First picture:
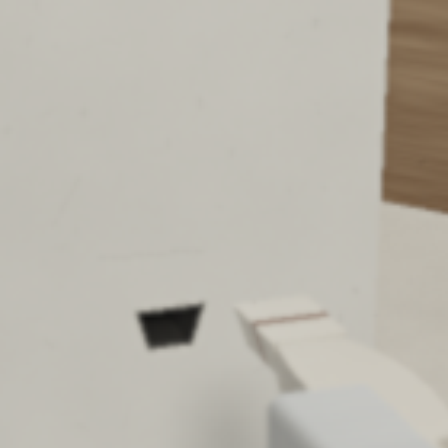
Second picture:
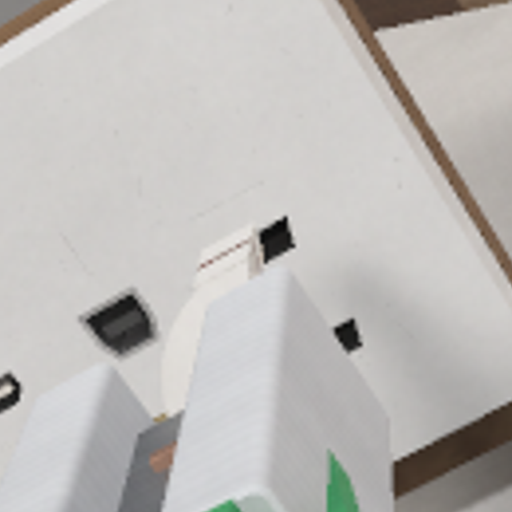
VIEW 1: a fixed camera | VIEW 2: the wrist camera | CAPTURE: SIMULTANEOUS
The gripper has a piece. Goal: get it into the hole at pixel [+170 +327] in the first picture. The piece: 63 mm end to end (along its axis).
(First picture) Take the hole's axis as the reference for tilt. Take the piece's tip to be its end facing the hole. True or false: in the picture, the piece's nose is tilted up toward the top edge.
False
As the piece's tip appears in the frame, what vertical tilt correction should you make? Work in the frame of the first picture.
Tip tilted up
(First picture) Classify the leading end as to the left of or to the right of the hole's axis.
right
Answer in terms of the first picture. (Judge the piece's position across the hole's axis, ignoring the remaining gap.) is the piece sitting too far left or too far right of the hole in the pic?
too far right
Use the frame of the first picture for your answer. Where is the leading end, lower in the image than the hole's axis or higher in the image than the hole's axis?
higher
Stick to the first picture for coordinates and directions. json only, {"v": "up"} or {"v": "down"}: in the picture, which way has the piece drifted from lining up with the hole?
{"v": "up"}
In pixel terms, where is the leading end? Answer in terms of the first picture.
(269, 319)
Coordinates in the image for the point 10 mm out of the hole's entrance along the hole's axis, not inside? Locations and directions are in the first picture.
(200, 361)
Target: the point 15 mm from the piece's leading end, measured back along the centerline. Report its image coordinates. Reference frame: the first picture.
(322, 372)
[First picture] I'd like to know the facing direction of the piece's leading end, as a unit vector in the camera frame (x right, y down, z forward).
[-0.31, -0.39, 0.86]
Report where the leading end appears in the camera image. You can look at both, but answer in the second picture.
(237, 249)
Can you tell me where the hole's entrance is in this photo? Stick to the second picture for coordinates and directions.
(271, 242)
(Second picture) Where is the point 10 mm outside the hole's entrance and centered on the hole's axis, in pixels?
(269, 271)
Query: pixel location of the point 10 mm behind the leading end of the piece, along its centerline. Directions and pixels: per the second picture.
(231, 281)
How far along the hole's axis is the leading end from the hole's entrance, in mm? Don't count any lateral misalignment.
24.7 mm
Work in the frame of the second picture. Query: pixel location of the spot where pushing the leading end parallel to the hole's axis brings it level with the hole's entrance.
(244, 179)
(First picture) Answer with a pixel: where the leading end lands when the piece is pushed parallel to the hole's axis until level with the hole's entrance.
(187, 237)
